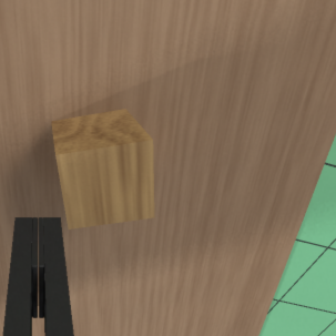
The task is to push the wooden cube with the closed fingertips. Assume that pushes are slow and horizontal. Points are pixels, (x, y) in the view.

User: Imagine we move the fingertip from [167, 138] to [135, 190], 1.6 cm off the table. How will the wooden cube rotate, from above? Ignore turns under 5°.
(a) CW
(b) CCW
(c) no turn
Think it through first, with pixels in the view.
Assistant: In the view, it goes mostly down.
The center of mass is at [98, 165].
The push's line passes right of the center of mass.
Pushing down, right of the center of mass, turns it clockwise.
Answer: a
